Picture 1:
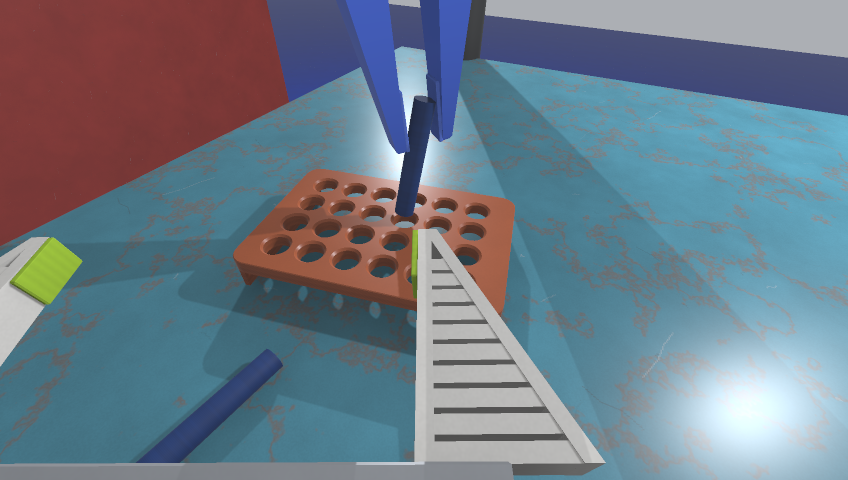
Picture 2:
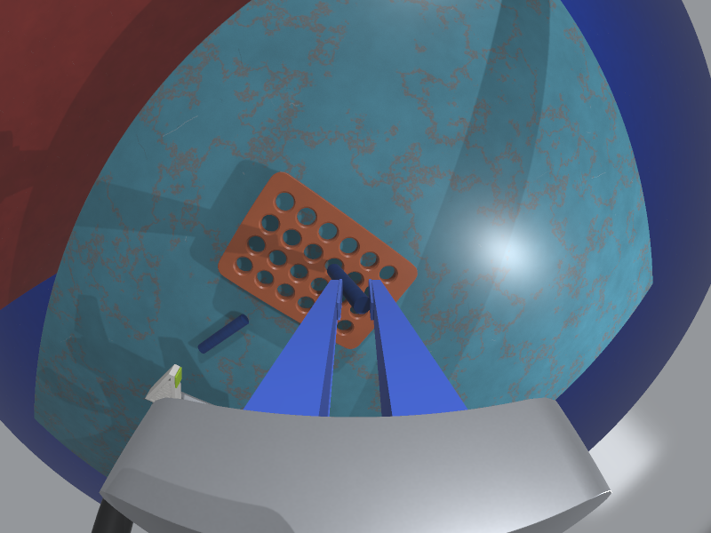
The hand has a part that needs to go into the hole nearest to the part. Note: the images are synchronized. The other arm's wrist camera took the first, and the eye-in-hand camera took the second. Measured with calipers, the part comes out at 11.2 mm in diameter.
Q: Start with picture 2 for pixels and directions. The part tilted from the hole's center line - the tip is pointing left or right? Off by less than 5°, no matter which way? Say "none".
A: left
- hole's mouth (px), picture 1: (404, 218)
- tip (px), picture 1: (404, 211)
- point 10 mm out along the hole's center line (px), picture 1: (404, 205)
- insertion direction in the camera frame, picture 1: [-0.02, 0.75, 0.67]
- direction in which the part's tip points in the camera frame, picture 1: [-0.19, 0.80, 0.57]
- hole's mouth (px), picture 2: (333, 267)
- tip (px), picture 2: (333, 270)
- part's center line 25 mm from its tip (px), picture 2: (342, 281)
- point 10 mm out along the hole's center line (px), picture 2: (334, 271)
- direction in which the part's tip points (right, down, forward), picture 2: [-0.32, -0.30, 0.90]
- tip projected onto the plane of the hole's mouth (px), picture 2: (333, 267)
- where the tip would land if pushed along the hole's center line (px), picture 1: (404, 219)
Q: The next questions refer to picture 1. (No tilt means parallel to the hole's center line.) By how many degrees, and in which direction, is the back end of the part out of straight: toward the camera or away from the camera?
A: 5°, away from the camera
